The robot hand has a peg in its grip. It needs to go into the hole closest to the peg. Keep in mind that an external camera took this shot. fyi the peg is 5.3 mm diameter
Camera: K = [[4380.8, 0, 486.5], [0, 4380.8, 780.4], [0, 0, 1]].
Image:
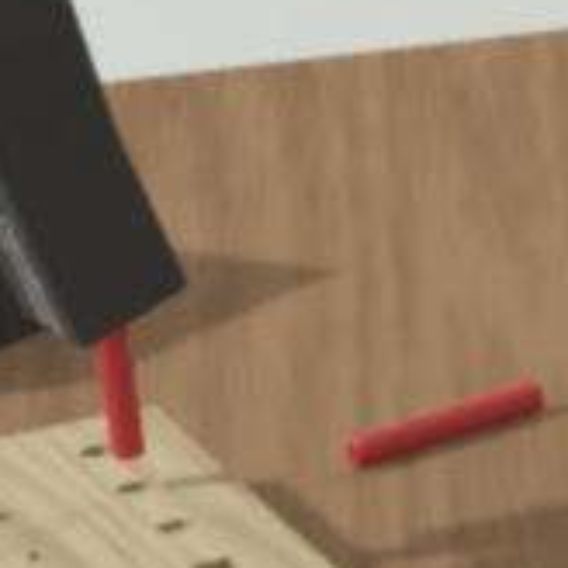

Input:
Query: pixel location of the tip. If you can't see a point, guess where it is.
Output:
(129,455)

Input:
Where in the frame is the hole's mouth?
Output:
(134,487)

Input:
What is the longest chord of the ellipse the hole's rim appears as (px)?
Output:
37

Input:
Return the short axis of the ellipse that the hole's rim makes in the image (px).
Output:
12

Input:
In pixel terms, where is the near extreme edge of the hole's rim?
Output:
(135,493)

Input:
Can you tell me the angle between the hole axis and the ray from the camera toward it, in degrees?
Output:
71.2

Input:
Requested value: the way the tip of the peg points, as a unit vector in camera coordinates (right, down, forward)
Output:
[0.10, 0.91, 0.39]

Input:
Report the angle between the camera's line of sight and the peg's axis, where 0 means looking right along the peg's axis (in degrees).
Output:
71.6

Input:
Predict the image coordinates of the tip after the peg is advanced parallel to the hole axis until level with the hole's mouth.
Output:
(134,487)

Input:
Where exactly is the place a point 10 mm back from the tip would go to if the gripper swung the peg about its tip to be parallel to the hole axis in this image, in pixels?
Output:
(120,392)
